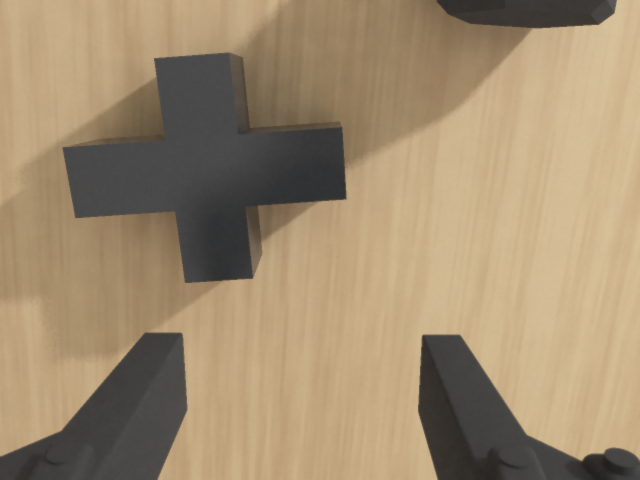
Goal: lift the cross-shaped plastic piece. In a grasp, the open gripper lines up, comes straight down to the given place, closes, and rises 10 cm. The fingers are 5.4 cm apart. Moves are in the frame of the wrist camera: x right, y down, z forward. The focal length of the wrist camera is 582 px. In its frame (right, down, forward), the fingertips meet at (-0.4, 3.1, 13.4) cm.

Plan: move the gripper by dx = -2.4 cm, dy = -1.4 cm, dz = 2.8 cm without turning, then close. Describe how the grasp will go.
The fingers miss it, and close on air.

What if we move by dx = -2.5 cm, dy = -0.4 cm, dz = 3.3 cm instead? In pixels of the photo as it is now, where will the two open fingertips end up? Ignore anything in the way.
(123, 334) and (311, 335)

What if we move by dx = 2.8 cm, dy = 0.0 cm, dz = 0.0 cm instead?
(305, 372) and (540, 374)

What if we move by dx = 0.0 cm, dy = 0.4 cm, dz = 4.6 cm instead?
(219, 352) and (394, 354)

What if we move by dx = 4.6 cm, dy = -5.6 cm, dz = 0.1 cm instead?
(385, 133) and (617, 134)
